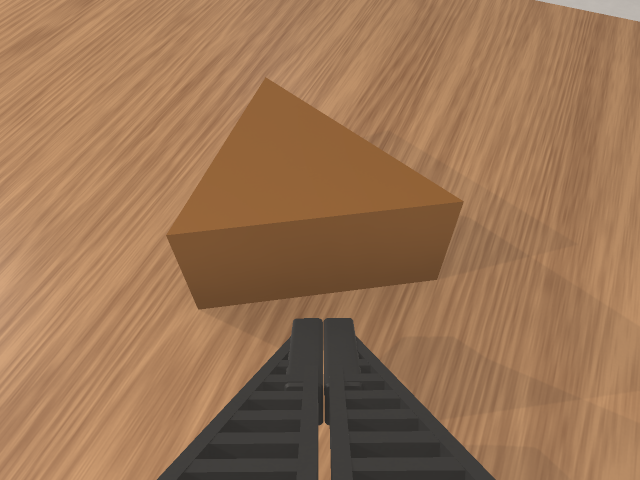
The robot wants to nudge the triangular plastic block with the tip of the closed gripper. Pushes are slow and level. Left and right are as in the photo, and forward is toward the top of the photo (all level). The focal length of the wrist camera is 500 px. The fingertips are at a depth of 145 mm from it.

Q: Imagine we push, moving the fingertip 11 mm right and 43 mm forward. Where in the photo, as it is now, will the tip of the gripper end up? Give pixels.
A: (356, 217)

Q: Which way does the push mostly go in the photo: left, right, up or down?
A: up

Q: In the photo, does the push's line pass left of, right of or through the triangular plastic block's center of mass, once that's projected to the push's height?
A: Right of it

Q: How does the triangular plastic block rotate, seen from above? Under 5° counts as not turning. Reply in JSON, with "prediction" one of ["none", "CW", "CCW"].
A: {"prediction": "CCW"}

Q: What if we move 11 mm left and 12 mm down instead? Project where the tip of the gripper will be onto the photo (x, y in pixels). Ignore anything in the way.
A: (287, 351)

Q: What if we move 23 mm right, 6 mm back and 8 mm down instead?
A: (400, 364)

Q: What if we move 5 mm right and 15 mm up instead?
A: (341, 309)
